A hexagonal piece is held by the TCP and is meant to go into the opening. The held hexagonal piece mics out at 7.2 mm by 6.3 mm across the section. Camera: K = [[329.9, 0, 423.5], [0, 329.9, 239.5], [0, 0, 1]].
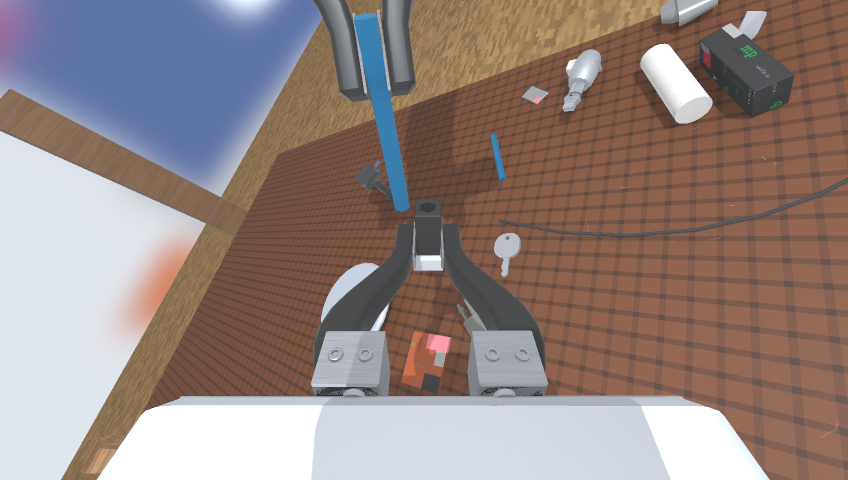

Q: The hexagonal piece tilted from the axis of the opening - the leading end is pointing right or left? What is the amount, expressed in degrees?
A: right, 5°

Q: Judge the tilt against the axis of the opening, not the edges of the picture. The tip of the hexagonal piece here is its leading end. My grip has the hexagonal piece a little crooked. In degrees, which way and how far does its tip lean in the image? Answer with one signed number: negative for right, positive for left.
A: -5°

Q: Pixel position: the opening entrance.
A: [427, 207]

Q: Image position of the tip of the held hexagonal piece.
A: [402, 206]

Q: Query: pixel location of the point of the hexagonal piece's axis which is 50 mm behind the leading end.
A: [378, 86]

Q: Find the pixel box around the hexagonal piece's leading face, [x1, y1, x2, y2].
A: [395, 201, 409, 211]

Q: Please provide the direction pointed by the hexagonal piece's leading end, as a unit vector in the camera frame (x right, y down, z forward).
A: [0.11, 0.70, 0.70]

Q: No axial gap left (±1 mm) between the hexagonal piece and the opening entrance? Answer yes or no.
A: yes

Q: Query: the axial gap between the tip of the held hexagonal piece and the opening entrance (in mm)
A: 0.4 mm

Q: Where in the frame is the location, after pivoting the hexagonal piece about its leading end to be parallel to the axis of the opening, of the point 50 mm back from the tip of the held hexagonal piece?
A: [393, 84]

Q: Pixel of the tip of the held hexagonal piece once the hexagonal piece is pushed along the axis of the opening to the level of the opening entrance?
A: [402, 207]

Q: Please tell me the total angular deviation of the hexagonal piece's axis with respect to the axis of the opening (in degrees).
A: 5°
